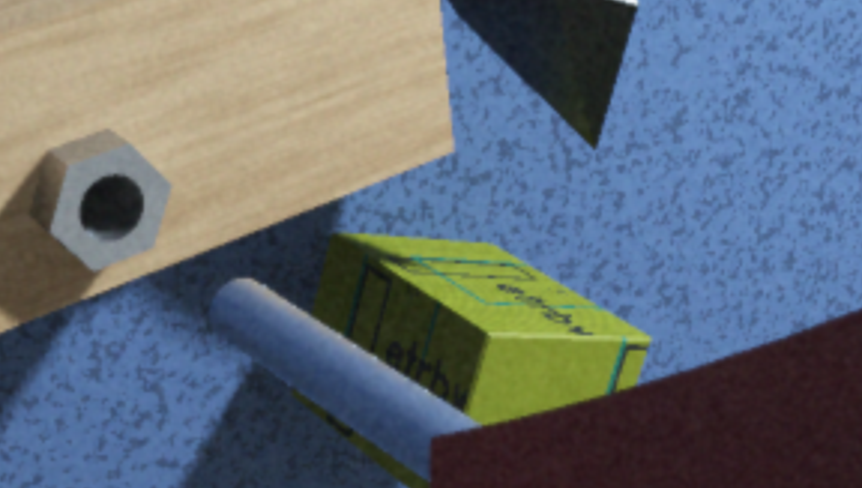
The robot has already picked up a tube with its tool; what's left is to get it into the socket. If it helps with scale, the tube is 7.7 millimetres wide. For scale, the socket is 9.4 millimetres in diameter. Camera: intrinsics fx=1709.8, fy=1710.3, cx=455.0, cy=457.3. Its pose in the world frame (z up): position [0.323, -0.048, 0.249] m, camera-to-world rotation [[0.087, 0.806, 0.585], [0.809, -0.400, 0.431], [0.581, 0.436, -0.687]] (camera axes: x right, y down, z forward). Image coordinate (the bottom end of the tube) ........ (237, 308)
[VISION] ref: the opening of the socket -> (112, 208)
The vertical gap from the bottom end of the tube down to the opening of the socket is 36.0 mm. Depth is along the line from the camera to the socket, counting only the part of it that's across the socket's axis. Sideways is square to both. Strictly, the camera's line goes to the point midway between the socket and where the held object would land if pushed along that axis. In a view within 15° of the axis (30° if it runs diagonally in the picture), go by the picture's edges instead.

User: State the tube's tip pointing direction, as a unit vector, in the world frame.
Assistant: [-0.01, -0.06, -1.00]

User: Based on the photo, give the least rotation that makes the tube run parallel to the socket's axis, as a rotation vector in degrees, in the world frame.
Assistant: [3, 0, 0]

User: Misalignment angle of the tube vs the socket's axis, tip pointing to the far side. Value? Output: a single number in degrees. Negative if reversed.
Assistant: -2

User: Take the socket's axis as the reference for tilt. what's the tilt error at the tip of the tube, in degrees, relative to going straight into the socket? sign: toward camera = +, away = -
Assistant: +2°

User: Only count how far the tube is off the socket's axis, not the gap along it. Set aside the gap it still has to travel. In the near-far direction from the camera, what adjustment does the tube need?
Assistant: Move it farther from the camera.

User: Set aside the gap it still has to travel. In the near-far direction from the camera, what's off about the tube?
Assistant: It's too near the camera.

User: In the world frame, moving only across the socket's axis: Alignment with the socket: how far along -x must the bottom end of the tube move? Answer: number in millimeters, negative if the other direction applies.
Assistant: -1

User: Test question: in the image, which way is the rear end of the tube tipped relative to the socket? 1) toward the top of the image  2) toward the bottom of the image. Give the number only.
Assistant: 1

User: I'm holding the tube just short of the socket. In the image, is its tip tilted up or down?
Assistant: Down

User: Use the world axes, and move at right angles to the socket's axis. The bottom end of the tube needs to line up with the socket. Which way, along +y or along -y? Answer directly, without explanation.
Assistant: +y
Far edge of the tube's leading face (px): (257, 324)
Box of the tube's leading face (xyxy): [209, 277, 265, 339]
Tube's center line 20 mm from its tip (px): (336, 374)
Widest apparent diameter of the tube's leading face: 66 px
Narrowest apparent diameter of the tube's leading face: 51 px
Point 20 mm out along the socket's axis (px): (183, 262)
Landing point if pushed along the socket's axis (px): (103, 206)
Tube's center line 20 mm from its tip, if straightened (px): (328, 377)
